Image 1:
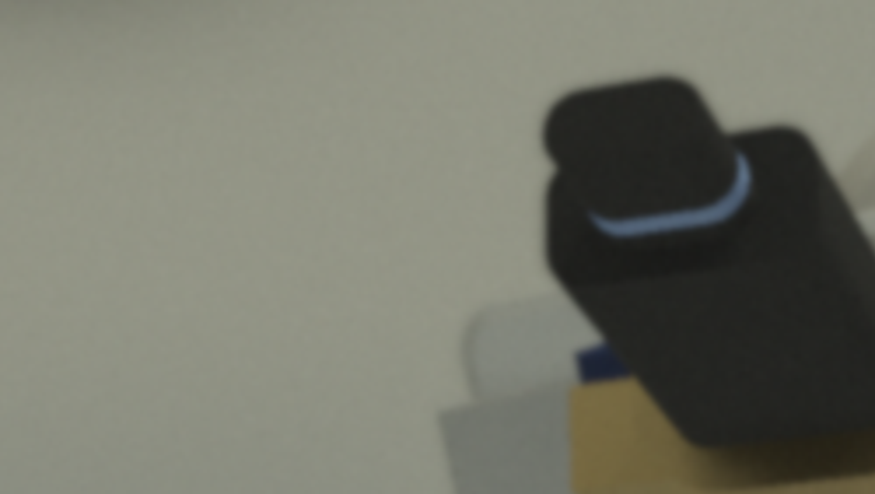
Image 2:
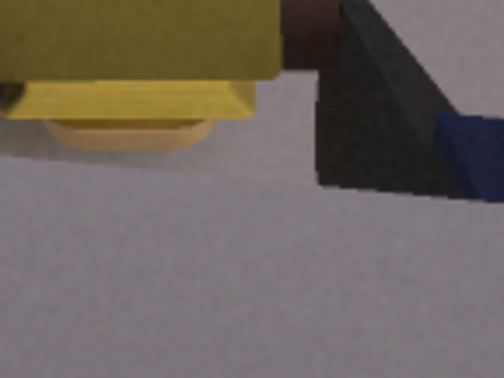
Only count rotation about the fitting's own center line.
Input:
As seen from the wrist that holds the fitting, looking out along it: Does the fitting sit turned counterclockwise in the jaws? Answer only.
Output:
yes
